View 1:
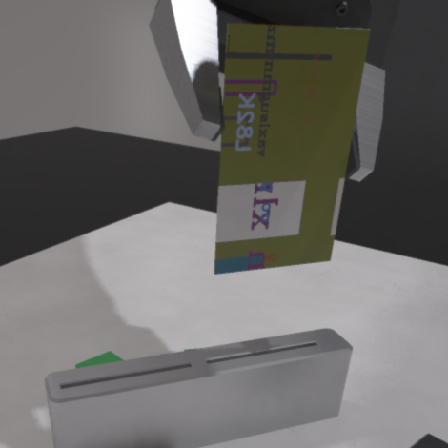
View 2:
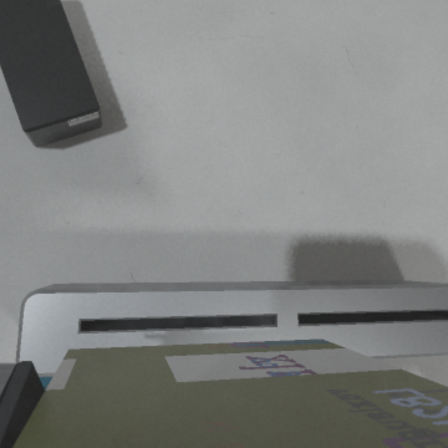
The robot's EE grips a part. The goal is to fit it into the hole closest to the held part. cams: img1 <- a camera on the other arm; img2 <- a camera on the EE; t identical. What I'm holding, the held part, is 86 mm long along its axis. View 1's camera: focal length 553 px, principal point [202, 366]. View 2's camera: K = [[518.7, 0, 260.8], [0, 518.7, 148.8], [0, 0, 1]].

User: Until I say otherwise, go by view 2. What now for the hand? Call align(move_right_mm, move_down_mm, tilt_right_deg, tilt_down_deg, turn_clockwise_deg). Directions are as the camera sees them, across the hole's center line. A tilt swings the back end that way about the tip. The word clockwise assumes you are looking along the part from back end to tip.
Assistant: align(0.5, -0.2, 0, 0, 0)
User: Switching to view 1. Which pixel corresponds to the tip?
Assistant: [274, 267]
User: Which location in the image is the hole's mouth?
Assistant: [263, 351]
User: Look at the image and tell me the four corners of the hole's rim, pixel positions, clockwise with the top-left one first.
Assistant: [205, 359], [315, 341], [318, 344], [207, 363]
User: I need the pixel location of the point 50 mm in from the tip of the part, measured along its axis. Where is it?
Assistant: [288, 140]
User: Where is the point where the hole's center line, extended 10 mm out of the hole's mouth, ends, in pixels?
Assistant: [266, 332]
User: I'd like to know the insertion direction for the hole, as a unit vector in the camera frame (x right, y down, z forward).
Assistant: [-0.04, 0.84, 0.54]
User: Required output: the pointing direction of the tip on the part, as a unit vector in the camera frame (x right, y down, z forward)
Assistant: [-0.04, 0.84, 0.54]
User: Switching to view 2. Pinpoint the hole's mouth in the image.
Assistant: [182, 323]
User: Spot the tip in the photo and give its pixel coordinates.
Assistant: [203, 345]
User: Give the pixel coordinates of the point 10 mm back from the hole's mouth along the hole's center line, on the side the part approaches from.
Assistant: [187, 327]
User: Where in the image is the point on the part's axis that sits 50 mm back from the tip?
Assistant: [266, 408]
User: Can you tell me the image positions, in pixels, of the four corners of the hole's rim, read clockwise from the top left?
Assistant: [80, 320], [276, 315], [276, 325], [79, 331]
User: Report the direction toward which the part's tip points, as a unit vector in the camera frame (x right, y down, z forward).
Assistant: [-0.26, 0.20, 0.94]
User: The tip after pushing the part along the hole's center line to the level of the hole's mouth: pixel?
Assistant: [181, 323]
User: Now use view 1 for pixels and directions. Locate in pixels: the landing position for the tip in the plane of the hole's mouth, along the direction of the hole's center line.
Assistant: [264, 351]
